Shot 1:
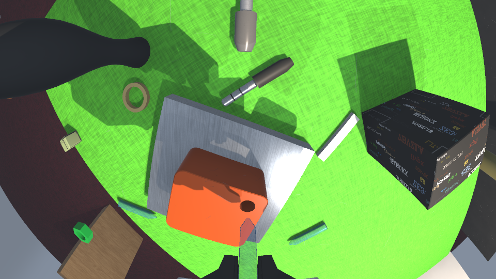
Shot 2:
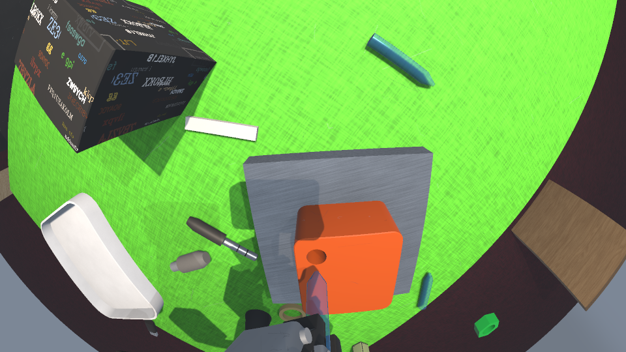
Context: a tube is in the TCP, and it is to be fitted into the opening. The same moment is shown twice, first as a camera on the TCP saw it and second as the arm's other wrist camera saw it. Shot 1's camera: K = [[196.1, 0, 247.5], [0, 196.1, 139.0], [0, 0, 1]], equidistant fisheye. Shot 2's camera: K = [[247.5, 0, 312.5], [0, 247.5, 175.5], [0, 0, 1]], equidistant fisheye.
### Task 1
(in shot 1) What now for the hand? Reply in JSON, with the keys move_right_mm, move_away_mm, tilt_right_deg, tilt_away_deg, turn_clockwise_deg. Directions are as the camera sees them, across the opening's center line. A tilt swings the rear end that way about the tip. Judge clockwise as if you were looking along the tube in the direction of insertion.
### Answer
{"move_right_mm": -0.4, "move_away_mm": 0.0, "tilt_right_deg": 0, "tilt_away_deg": 0, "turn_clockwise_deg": 0}
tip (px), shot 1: (247,219)
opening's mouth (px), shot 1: (247,206)
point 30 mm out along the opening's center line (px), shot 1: (247,240)
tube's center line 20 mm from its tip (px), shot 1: (247,243)
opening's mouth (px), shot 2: (316,257)
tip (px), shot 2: (316,272)
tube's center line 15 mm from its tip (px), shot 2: (316,295)
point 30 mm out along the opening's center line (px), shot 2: (317,299)
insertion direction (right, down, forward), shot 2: [0.00, -0.36, 0.93]
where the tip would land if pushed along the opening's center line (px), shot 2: (316,256)
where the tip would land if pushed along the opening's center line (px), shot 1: (247,206)
